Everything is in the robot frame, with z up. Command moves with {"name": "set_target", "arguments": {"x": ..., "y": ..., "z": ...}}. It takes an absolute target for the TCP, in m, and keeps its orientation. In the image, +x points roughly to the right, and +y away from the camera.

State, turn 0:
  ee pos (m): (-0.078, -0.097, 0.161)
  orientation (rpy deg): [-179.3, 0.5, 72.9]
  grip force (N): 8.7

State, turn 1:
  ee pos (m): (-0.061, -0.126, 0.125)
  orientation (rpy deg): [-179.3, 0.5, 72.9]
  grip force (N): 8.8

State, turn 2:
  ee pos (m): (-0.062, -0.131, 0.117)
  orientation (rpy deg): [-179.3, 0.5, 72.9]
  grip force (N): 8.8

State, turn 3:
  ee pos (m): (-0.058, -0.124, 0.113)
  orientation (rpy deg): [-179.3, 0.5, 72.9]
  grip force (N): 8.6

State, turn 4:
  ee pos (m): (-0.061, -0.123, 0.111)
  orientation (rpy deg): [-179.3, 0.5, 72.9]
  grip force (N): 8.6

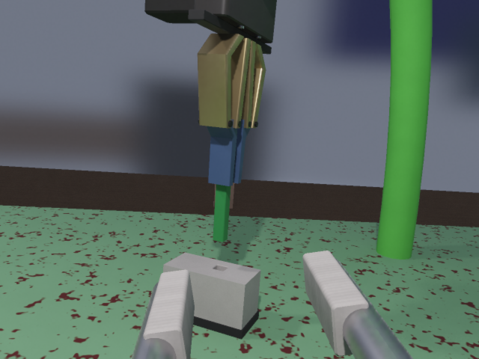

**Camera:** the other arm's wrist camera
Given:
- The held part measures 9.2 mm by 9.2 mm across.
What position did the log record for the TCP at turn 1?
(-0.061, -0.126, 0.125)
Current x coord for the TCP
-0.061 m
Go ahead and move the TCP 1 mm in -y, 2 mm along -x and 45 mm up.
{"name": "set_target", "arguments": {"x": -0.063, "y": -0.124, "z": 0.156}}
